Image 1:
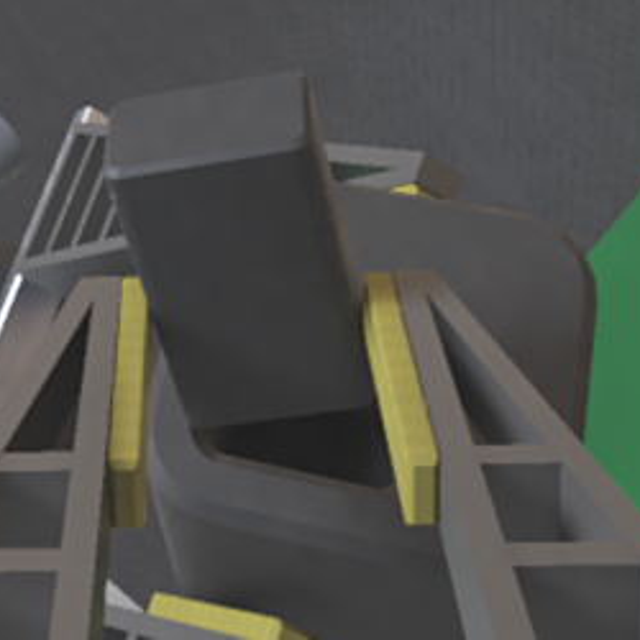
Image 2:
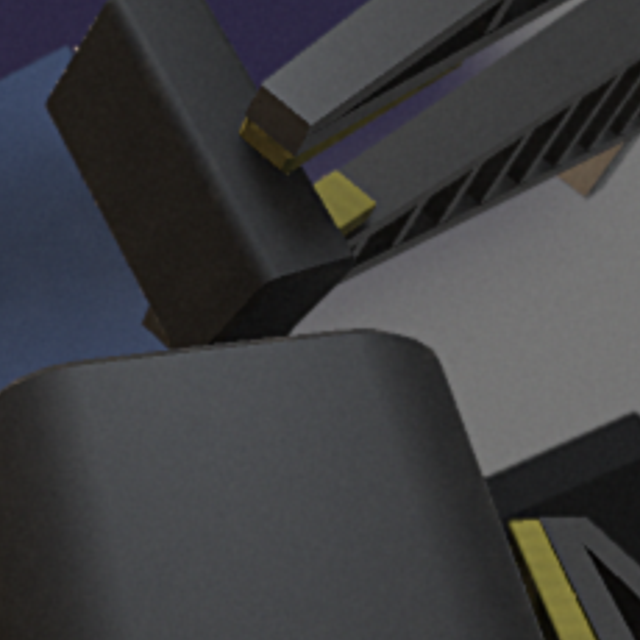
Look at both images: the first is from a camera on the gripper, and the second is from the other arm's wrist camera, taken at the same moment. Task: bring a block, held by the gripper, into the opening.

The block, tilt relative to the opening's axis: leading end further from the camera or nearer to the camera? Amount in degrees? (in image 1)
nearer, 20°

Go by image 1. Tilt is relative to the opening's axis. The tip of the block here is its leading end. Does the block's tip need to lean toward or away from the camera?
It needs to lean away from the camera.

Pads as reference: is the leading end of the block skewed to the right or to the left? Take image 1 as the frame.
right

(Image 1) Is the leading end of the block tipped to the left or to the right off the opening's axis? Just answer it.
right

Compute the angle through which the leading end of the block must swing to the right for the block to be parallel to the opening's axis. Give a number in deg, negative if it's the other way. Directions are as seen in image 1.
-8

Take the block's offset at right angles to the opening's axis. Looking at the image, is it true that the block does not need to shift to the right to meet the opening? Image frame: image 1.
No

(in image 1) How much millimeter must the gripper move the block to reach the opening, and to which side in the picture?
2.4 mm to the right

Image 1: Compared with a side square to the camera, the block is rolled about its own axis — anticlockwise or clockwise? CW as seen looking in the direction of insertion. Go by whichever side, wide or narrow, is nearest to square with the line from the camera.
clockwise

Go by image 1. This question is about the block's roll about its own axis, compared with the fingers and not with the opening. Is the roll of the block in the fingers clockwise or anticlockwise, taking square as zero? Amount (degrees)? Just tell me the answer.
clockwise, 2°

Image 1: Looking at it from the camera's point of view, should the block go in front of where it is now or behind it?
behind

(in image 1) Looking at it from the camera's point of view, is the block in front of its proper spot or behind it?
front

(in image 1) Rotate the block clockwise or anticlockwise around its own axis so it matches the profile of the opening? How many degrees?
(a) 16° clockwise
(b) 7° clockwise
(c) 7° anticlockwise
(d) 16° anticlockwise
a

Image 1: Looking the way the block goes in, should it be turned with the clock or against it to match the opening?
With it

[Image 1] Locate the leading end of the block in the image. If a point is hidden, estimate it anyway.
[280, 378]

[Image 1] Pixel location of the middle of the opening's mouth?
[309, 405]

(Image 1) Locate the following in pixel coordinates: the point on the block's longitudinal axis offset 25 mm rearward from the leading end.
[215, 153]

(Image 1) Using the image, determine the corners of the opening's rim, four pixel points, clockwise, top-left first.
[228, 329], [418, 367], [398, 487], [199, 443]

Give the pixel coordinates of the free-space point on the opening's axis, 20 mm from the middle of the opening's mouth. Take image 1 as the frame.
[301, 302]

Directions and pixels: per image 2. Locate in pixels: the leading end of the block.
[271, 322]

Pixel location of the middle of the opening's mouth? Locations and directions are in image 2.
[270, 435]

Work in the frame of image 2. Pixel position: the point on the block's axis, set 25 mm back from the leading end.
[134, 75]

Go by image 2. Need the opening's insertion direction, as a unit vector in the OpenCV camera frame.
[0.16, 0.76, -0.63]

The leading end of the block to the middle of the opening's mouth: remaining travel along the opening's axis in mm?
9.3 mm

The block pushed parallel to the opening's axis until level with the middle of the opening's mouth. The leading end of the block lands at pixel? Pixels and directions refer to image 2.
[300, 420]

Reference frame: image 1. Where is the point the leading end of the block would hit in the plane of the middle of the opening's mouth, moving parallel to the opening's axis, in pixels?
[285, 423]

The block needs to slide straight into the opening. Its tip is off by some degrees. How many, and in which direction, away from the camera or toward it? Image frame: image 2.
17 degrees, away from the camera.

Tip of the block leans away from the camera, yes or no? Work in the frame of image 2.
Yes

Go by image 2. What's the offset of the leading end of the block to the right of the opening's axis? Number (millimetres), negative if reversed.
2.6

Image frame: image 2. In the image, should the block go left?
Yes
